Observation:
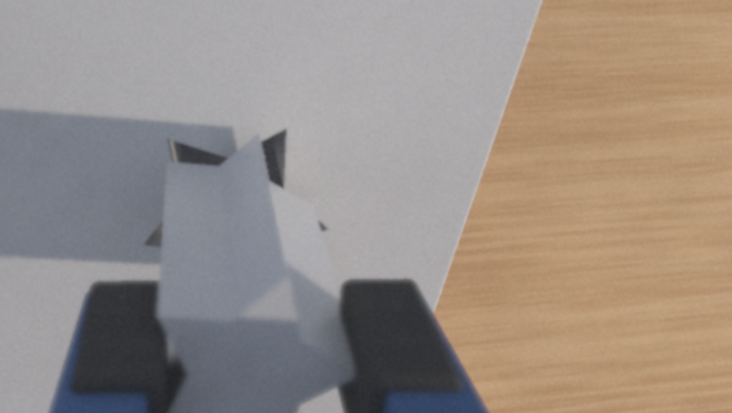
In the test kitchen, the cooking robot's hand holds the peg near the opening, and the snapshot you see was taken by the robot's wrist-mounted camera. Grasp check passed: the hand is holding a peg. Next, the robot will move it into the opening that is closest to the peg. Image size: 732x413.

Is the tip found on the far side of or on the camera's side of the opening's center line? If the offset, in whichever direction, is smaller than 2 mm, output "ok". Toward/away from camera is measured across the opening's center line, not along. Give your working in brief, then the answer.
Tip at (232,205), opening at (233,209)
Gap along the axis ≈ 1.7 mm
Pushed straight in, it lands at (232,201)
Its miss has a component of 8.3 px towards the camera
Scale that way ≈ 6.48 px/mm
Offset = 8.3 / 6.48 = 1.3 mm
Answer: ok
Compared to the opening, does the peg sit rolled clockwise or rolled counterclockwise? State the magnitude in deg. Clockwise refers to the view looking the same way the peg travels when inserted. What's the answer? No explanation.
counterclockwise, 13°
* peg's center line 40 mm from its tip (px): (248,353)
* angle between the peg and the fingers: 0°
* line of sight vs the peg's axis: 23°
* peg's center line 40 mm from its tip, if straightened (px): (248,353)
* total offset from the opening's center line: 1.3 mm
